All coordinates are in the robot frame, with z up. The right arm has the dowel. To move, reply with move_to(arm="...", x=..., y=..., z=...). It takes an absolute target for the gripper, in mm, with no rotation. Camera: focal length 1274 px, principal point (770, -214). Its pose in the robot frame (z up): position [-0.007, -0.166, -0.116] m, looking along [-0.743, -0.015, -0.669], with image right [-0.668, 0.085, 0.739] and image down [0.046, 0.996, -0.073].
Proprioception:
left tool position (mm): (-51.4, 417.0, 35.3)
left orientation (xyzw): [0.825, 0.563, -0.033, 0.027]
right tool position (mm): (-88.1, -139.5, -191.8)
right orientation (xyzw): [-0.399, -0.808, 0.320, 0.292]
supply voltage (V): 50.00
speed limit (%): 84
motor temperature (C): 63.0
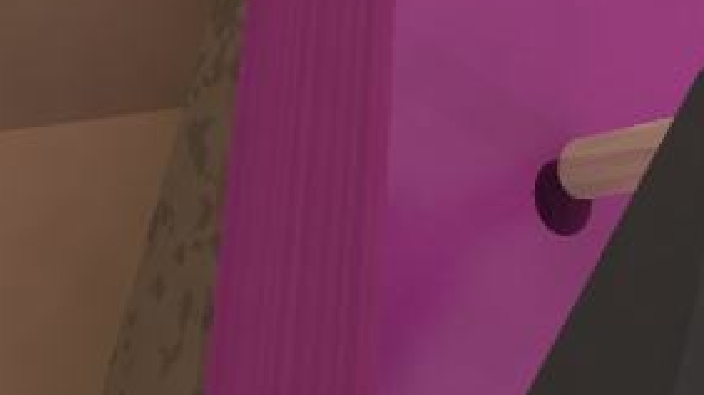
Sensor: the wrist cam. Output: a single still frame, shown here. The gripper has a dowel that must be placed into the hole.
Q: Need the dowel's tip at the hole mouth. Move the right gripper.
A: move_to(arm="right", x=-85.2, y=-137.6, z=-191.4)
